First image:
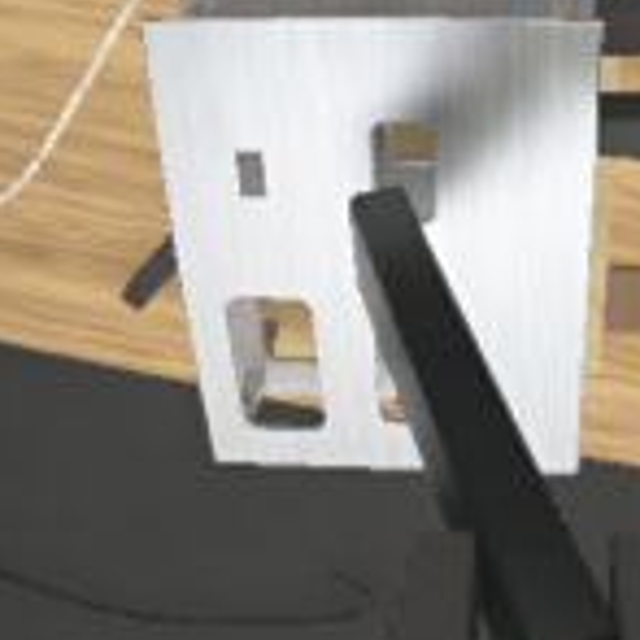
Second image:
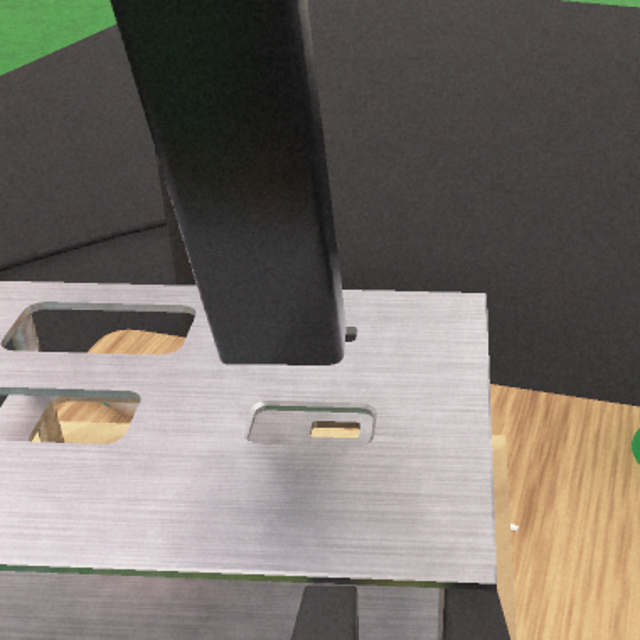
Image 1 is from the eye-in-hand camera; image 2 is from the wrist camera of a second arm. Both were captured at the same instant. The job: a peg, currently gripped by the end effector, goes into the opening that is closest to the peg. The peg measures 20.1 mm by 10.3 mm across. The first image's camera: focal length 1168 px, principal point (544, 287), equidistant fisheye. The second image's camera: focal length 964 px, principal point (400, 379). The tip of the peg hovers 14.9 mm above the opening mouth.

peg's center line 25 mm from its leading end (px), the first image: (416, 325)
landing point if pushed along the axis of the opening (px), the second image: (289, 413)
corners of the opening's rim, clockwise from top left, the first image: (371, 124), (431, 125), (434, 225), (376, 224)

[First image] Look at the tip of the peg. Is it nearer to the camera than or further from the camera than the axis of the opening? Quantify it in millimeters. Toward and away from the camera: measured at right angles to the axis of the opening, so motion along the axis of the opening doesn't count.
4.5 mm further

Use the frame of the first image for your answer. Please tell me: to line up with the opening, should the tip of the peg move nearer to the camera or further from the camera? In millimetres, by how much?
4.5 mm nearer

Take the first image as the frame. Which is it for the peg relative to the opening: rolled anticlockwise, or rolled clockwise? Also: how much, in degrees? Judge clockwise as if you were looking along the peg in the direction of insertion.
1.5° anticlockwise

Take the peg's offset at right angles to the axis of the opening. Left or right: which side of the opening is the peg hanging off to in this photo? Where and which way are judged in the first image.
left

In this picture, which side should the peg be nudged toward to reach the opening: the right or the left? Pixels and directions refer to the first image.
It should be nudged toward the right.
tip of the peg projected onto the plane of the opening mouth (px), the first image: (390, 195)

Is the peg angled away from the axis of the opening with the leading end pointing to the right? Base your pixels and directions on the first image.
no
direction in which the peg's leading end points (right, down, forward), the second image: [0.03, 0.58, 0.81]
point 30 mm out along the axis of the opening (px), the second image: (300, 264)
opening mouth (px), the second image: (311, 422)
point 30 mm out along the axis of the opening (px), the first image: (383, 270)
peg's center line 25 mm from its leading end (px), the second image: (260, 229)
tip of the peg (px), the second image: (283, 339)
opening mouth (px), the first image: (403, 176)
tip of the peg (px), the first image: (380, 239)

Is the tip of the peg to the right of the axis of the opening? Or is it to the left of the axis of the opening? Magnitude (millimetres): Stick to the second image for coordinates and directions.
3.5 mm left

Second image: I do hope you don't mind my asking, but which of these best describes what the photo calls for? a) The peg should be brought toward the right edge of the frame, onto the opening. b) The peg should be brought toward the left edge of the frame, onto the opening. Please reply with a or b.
a
